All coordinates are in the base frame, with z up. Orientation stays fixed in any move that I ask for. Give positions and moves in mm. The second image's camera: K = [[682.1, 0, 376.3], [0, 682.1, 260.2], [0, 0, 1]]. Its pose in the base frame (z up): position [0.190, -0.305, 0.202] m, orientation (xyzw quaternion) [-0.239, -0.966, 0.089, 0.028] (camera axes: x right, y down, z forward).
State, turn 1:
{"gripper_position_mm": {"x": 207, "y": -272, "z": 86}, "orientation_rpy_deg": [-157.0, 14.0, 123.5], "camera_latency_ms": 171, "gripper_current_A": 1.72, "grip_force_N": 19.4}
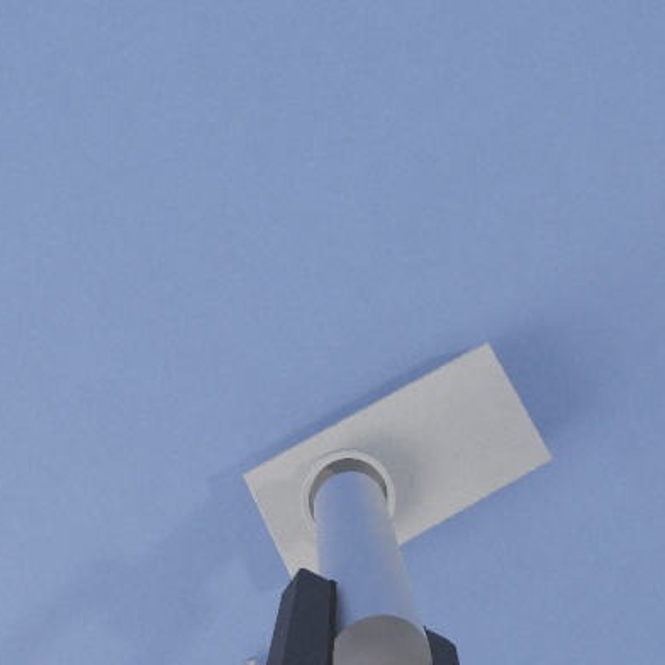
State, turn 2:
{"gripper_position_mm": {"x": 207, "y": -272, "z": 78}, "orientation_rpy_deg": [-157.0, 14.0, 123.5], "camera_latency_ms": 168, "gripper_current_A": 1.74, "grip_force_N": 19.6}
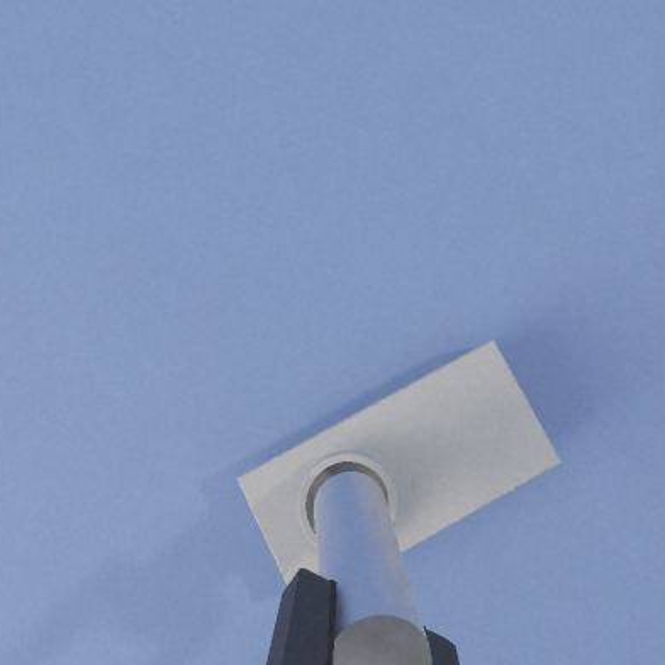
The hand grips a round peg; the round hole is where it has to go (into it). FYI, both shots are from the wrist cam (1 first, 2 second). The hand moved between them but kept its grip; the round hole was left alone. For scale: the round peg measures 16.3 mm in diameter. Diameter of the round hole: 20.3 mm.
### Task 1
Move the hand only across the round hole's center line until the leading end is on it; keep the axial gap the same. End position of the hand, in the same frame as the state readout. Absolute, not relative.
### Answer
{"x": 208, "y": -271, "z": 78}
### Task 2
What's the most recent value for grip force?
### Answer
19.6 N
